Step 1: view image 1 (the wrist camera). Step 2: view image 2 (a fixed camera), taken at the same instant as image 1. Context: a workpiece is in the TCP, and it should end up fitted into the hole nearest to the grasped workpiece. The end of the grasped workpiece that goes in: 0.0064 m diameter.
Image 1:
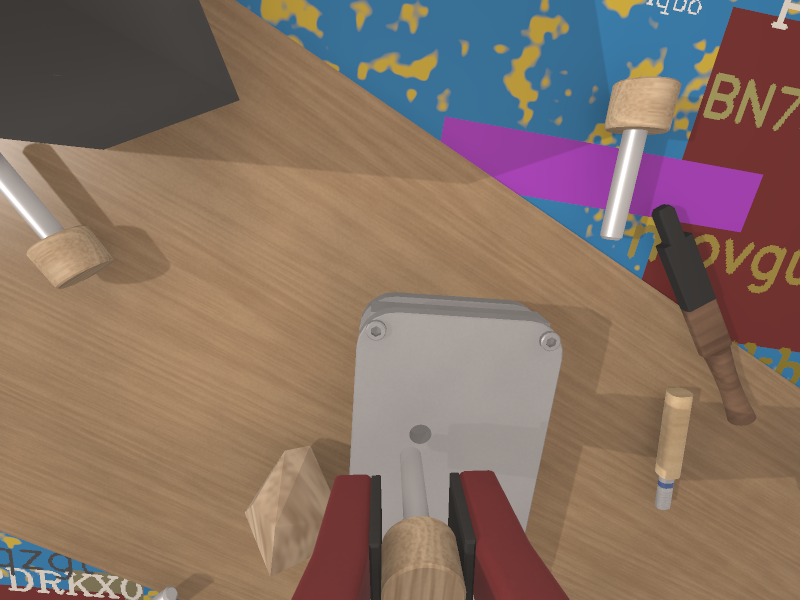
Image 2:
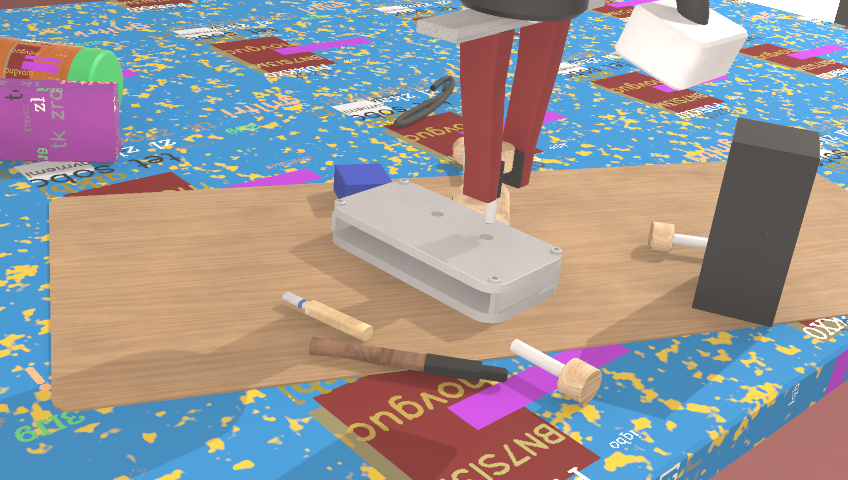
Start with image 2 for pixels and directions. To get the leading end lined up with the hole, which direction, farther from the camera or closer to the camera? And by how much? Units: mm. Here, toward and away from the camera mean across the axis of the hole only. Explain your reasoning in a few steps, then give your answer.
Image 2: leading end at (488, 222), hole at (486, 236)
Image 1: leading end at (410, 453), hole at (420, 434)
Let g be the gap along the axis, d the offset away from image 2's camera, and s the offset to the right in image 2
s ≈ 0.3 mm
In image 2 it looks 8.0 mm out along the axis: 0.9 g + 0.43 d = 8.0
In image 1 it looks -3.9 mm across the axis (right is positive): -0.91 d - 0.41 s = -3.9
Solving: g = 6.9 mm, d = 4.2 mm
Answer: Closer, 4.2 mm
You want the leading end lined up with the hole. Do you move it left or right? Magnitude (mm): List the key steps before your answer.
Leading end at (488, 222), hole at (486, 236)
Gap along the axis ≈ 6.9 mm
Pushed straight in, it lands at (487, 233)
Its miss has a component of 0.5 px right
Scale that way ≈ 1.85 px/mm
Offset = 0.5 / 1.85 = 0.3 mm
Answer: Left, 0.3 mm
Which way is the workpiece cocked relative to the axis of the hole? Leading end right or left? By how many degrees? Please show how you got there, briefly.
Leading end at (488, 222)
10 mm back along its center line: (490, 205)
If it were straight, that would be at (490, 205)
The difference has a component of 0.0 px right
At about 1.87 px/mm, that's 0.0 / 1.87 = 0.0 mm
Its rear end leans asin(0.0 / 10) = 0° that way
Answer: 0°
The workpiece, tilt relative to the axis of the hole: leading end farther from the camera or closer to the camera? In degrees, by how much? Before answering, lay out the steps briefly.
If it were straight, the workpiece would be seen about 65° from end-on
It's seen about 65° from end-on
Its rear end leans 65 - 65 = 0°
Answer: 0°
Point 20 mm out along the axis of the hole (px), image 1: (426, 478)
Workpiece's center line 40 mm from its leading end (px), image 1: (422, 578)
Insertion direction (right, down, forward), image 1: [-0.04, -0.28, 0.96]
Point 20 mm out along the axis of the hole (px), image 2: (490, 203)
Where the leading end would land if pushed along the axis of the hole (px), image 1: (408, 439)
